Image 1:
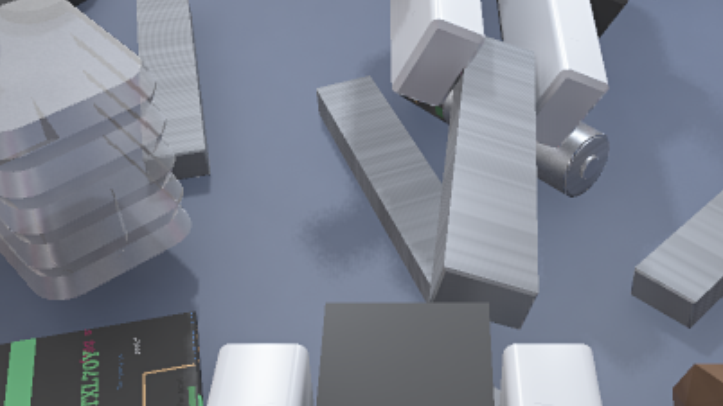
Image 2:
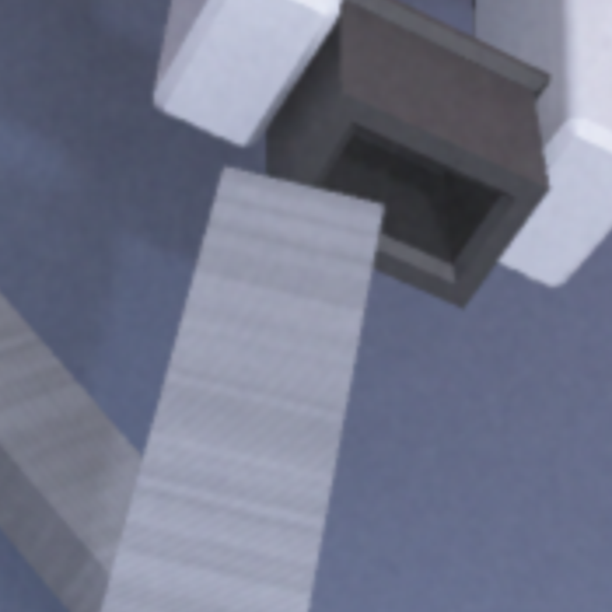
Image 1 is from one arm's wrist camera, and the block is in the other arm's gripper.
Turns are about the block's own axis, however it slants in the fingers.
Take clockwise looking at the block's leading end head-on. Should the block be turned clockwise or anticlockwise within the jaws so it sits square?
Clockwise
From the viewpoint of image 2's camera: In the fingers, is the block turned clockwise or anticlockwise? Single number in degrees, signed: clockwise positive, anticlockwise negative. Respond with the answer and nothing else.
9
